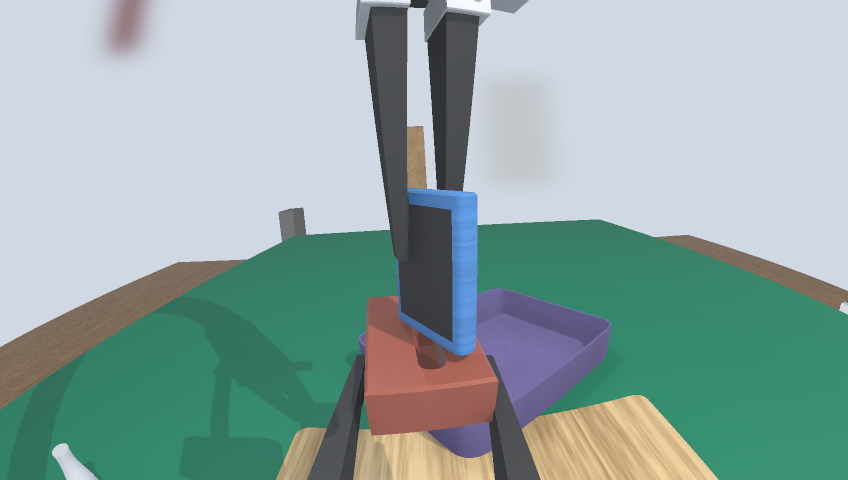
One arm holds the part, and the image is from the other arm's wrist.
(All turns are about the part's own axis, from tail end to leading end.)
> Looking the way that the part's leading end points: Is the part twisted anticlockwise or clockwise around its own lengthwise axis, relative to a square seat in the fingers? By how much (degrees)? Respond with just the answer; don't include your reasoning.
anticlockwise, 22°
